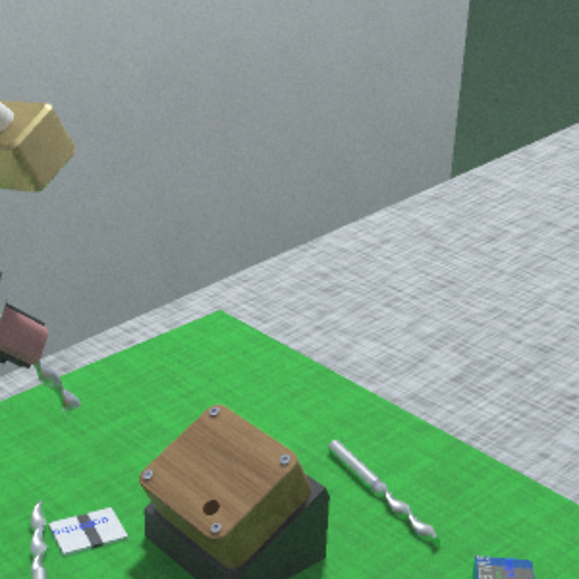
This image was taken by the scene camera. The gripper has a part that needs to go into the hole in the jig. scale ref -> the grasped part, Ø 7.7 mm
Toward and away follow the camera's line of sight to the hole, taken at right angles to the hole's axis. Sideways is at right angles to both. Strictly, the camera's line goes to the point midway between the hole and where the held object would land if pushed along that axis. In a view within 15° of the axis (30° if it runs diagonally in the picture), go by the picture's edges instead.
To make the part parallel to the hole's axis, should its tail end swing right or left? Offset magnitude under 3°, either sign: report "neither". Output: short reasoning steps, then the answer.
Leading end at (72, 407)
20 mm back along its center line: (49, 379)
If it were straight, that would be at (53, 377)
The difference has a component of 3.8 px left
At about 2.45 px/mm, that's 3.8 / 2.45 = 1.6 mm
Its tail end leans asin(1.6 / 20) = 5° that way, so its leading end points right
=> Right
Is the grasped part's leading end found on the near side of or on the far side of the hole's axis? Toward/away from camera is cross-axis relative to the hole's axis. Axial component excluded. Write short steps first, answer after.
Leading end at (72, 407), hole at (211, 507)
Gap along the axis ≈ 62.4 mm
Pushed straight in, it lands at (127, 490)
Its miss has a component of 58.8 px to the far side
Scale that way ≈ 1.69 px/mm
Offset = 58.8 / 1.69 = 34.8 mm
=> Far side
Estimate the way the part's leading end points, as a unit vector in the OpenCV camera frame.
[0.40, 0.63, 0.66]
